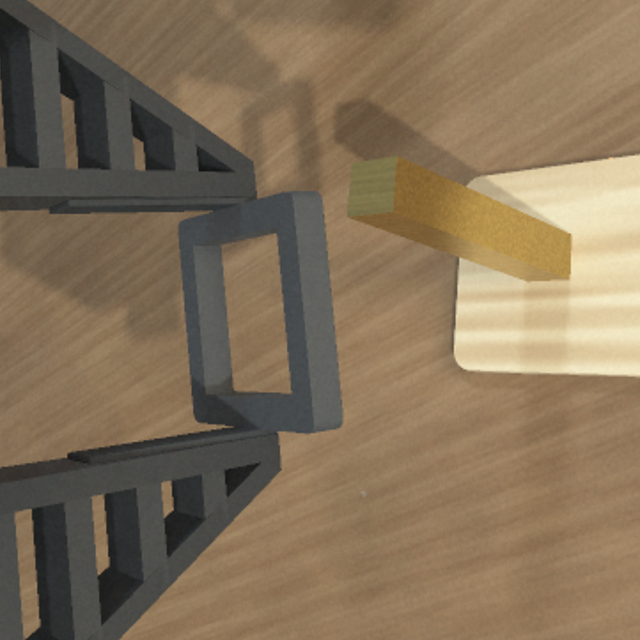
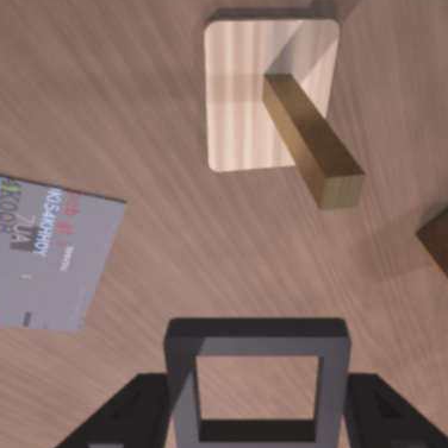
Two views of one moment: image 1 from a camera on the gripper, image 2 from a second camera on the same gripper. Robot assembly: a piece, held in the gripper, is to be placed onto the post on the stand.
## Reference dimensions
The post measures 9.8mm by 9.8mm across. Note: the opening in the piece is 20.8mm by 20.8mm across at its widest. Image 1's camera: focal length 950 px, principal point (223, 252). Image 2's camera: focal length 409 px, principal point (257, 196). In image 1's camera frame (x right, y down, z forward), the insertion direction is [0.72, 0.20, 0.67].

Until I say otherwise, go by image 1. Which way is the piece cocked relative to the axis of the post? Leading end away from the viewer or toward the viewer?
Toward
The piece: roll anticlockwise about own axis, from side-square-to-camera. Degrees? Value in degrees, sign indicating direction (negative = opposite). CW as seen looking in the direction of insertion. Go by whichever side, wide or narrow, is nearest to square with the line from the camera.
0
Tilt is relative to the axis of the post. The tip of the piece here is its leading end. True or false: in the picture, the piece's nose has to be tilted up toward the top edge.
False
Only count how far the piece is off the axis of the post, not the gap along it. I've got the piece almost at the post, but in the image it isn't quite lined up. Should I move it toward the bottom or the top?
top
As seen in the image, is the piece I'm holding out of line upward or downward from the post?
downward
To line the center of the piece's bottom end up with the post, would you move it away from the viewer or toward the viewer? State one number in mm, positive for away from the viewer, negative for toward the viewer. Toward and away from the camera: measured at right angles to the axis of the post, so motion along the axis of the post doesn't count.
19.8
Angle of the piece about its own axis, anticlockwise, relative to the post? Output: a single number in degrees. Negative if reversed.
1
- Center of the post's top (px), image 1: (371, 186)
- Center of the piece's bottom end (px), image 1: (267, 314)
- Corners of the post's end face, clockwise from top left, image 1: (351, 163), (397, 155), (392, 211), (347, 217)
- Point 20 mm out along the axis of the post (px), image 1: (293, 155)
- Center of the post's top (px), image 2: (342, 193)
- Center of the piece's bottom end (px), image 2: (257, 379)
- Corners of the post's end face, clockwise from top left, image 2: (326, 178), (366, 174), (357, 206), (320, 211)
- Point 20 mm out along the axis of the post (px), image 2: (380, 253)
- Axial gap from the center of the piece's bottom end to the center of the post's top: 34.4 mm
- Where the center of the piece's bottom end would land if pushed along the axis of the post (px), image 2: (226, 243)
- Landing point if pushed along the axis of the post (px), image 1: (419, 348)
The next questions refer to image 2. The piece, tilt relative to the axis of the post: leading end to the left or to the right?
Right
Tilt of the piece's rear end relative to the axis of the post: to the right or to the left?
Left
